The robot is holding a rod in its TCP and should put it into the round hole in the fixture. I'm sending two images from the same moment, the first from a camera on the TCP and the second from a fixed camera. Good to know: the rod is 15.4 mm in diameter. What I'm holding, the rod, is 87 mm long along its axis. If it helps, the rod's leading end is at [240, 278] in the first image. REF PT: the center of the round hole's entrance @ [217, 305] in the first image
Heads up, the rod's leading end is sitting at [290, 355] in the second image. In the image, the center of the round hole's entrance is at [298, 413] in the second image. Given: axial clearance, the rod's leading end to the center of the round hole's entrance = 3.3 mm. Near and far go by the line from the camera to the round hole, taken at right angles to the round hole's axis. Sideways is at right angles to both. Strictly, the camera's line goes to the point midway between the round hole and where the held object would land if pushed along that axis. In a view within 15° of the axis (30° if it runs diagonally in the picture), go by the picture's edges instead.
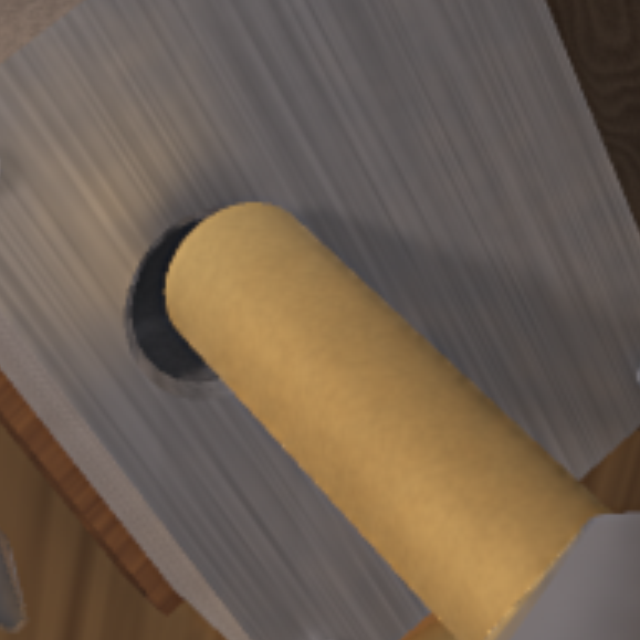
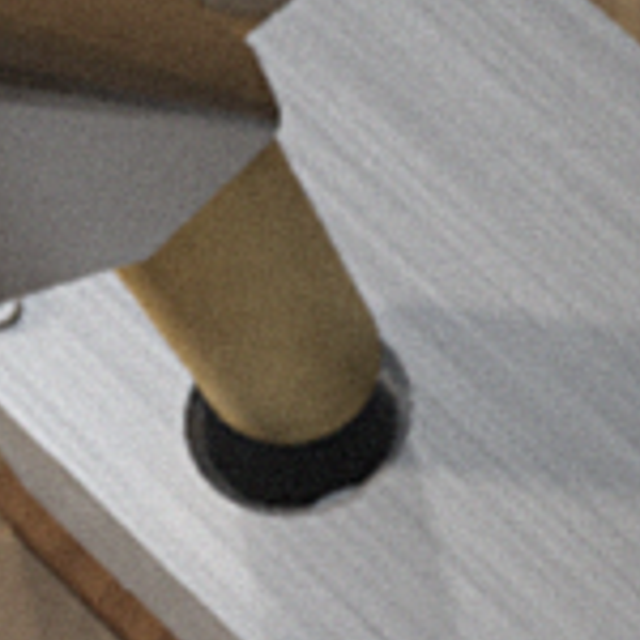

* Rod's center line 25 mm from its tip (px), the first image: [371, 411]
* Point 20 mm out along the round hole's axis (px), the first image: [324, 378]
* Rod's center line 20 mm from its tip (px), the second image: [236, 271]
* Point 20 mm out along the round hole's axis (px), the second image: [245, 298]
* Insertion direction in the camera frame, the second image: [0.02, 0.37, 0.93]
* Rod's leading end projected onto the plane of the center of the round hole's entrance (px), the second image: [298, 373]
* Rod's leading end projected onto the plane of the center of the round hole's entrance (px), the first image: [223, 267]
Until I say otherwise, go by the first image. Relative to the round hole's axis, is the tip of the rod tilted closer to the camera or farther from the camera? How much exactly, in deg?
4° closer
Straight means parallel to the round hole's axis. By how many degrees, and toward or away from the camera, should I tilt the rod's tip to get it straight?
4 degrees, away from the camera.
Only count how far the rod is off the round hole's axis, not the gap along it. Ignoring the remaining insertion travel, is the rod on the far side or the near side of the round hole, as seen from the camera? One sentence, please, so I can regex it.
It is on the near side.
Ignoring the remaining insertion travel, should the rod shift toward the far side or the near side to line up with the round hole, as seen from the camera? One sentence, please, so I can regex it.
It should shift toward the far side.
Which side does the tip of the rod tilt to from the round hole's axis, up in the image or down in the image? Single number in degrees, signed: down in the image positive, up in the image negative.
-8
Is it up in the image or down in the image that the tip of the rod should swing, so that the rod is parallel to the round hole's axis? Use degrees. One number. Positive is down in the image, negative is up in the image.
8
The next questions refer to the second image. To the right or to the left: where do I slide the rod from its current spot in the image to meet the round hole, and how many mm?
To the left, 1.4 mm
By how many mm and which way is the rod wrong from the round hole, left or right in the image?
1.4 mm right
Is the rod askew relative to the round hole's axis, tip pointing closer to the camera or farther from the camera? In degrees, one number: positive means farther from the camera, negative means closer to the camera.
8
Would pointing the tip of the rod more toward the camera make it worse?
No
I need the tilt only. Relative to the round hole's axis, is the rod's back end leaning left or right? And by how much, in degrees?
3° left
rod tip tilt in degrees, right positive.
3
